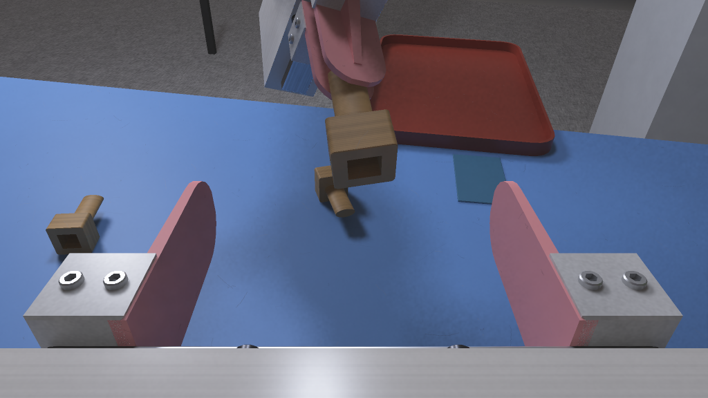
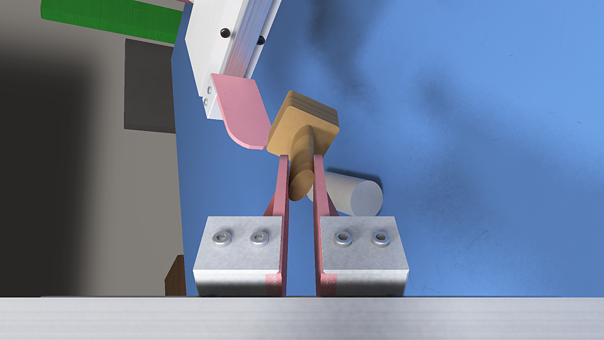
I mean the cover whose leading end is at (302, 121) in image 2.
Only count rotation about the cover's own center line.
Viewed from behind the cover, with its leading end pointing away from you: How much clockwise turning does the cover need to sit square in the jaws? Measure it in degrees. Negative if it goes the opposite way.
-26

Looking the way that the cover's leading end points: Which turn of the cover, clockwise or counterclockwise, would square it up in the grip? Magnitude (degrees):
counterclockwise, 26°

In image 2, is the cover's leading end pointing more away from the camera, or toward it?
away

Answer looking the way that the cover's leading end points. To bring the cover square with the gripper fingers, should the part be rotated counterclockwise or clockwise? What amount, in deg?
counterclockwise, 26°

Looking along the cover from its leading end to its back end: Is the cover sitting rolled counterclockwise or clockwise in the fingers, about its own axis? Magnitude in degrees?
counterclockwise, 26°
